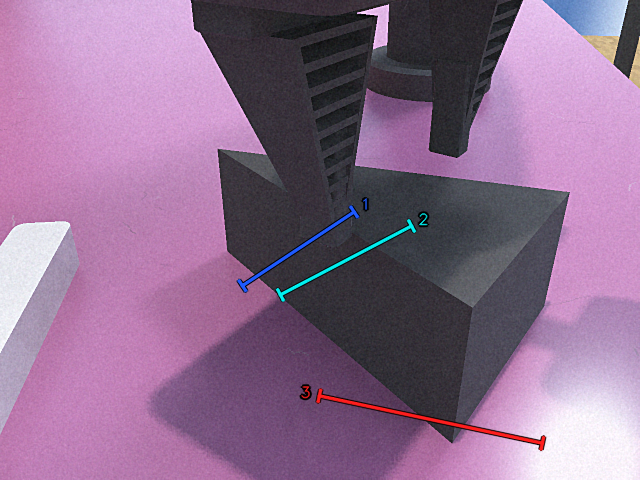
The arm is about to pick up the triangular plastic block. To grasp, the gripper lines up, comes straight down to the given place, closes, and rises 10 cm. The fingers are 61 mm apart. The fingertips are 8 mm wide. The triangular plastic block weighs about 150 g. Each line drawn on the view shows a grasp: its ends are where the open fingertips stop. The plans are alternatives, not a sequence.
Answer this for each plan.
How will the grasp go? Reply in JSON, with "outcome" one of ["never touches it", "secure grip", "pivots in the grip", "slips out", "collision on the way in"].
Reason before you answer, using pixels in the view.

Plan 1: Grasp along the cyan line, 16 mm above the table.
Open fingertips: (280, 294) and (411, 225)
Way in: clear.
The fingers overlap it by 26 mm from their tips.
Width at the pads: 38 mm
Once gripped, the pads press on it about 20° from head-on.
Weight: about 150 g
Center of mass: (398, 265), 18 mm horizontally from the middle of where it's gripped
The pads can hold that.
Answer: {"outcome": "secure grip"}

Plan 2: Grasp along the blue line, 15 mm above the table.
Open fingertips: (242, 285) and (354, 211)
Way in: clear.
The fingers overlap it by 27 mm from their tips.
Width at the pads: 25 mm
Once gripped, the pads press on it about 20° from head-on.
Weight: about 150 g
Center of mass: (398, 265), 36 mm horizontally from the middle of where it's gripped
The pads can hold that.
Answer: {"outcome": "secure grip"}
